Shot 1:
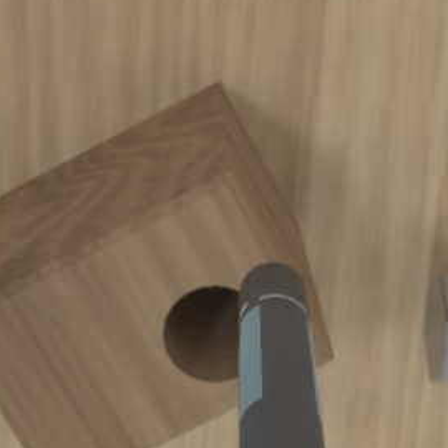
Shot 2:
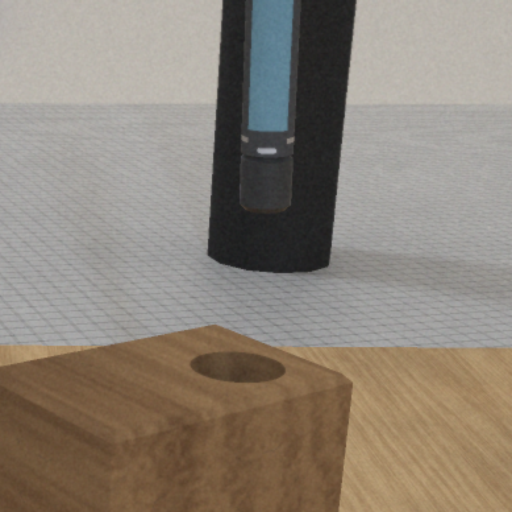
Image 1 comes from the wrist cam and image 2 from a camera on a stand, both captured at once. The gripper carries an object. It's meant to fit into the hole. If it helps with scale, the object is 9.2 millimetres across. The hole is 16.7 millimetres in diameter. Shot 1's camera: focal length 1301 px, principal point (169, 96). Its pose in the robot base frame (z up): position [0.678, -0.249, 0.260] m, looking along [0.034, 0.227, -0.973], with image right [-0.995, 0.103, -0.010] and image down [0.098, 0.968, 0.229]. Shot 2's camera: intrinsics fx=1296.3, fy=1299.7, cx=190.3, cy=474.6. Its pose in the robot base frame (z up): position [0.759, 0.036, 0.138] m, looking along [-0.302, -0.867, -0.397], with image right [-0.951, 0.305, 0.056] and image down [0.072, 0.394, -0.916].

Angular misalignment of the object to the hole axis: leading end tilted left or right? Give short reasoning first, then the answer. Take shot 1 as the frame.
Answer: Leading end at (273, 290)
30 mm back along its center line: (278, 391)
If it were straight, that would be at (290, 386)
The difference has a component of 12.2 px left
At about 8.57 px/mm, that's 12.2 / 8.57 = 1.4 mm
Its back end leans asin(1.4 / 30) = 3° that way, so its leading end points right
Answer: Right

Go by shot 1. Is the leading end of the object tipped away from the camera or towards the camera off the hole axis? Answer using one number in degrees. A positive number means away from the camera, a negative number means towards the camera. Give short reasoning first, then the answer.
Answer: Leading end at (273, 290)
30 mm back along its center line: (278, 391)
If it were straight, that would be at (290, 386)
The difference has a component of 3.6 px away from the camera
At about 7.88 px/mm, that's 3.6 / 7.88 = 0.5 mm
Its back end leans asin(0.5 / 30) = 1° that way, so its leading end points towards the camera
Answer: -1

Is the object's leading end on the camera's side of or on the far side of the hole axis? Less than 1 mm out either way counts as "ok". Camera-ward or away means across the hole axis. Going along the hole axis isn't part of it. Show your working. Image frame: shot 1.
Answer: Shot 1: leading end at (273, 290), hole at (214, 334)
Shot 2: leading end at (264, 208), hole at (237, 366)
Let g be the gap along the axis, d the offset away from shot 1's camera, and s the offset to the right in shot 1
s ≈ 9.3 mm
In shot 1 it looks -5.6 mm out along the axis: 0.4 g + 0.91 d - 0.05 s = -5.6
In shot 2 it looks 28.4 mm out along the axis: 0.95 g - 0.29 d + 0.12 s = 28.4
Solving: g = 23.8 mm, d = -16.1 mm
Answer: Camera's side

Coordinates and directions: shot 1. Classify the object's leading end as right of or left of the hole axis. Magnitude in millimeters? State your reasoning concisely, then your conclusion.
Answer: Leading end at (273, 290), hole at (214, 334)
Gap along the axis ≈ 23.8 mm
Pushed straight in, it lands at (262, 233)
Its miss has a component of 59.0 px right
Scale that way ≈ 6.31 px/mm
Offset = 59.0 / 6.31 = 9.4 mm
Answer: Right, 9.4 mm
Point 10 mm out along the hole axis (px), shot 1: (216, 361)
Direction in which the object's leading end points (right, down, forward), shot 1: [0.06, -0.25, 0.97]
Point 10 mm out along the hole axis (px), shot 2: (242, 310)
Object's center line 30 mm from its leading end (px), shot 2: (272, 32)
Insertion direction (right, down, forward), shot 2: [-0.06, 0.92, 0.40]
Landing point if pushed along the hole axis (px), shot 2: (254, 336)

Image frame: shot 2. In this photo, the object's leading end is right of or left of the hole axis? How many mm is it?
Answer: Right, 2.6 mm
